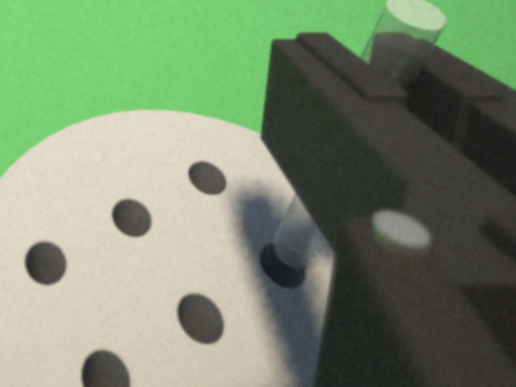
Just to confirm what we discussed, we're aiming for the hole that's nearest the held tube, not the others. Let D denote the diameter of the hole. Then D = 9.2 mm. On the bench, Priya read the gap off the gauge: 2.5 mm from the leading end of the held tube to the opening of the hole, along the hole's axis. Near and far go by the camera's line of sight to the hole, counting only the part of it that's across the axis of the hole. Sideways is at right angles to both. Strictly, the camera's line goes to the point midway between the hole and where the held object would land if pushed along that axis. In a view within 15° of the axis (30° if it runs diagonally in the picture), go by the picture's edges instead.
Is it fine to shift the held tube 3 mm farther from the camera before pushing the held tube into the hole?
No. That move goes the wrong way. Move the held tube 3 mm closer to the camera. Then push it straight in.
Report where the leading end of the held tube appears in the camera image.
[291, 251]
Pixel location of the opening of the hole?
[282, 265]
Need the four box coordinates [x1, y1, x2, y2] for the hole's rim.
[260, 244, 305, 287]
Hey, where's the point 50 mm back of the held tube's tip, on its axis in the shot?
[369, 100]
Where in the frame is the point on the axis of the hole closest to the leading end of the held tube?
[285, 259]
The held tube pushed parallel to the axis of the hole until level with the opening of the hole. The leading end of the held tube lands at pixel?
[288, 257]
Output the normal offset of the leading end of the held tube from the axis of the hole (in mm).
3 mm
